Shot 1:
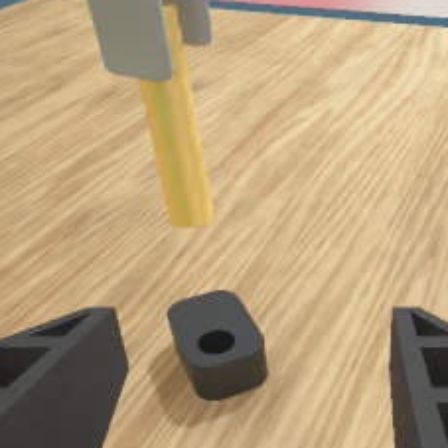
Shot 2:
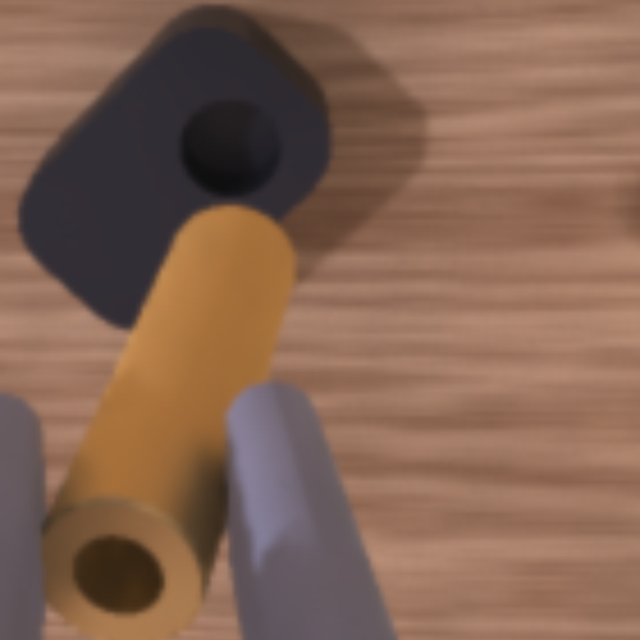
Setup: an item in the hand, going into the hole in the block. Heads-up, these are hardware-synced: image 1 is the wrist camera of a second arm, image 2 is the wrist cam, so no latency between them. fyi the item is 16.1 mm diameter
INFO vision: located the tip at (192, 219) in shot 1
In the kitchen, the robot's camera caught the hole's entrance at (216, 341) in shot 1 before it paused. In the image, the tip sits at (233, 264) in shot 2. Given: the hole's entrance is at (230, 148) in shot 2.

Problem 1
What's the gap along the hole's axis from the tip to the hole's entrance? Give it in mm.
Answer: 62 mm
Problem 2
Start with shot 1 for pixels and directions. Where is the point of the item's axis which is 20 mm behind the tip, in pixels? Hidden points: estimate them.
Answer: (181, 165)
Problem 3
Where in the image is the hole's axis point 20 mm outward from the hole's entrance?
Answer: (209, 305)
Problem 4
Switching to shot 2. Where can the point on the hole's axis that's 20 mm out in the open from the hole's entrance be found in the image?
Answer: (225, 183)
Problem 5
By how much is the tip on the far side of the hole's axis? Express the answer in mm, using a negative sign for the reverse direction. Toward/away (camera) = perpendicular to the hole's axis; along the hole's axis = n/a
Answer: -2
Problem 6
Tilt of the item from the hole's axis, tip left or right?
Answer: right
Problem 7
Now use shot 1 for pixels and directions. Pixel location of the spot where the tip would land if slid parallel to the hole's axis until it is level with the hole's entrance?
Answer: (217, 346)
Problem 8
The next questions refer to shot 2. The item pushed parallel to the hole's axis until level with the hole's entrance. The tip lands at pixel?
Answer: (246, 138)
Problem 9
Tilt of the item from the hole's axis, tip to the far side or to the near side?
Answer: near side
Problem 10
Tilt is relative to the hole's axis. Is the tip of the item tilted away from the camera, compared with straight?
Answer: No
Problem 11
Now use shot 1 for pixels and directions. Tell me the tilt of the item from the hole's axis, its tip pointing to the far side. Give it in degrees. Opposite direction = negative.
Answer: -8
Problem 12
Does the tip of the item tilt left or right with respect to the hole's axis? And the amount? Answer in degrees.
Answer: 0°
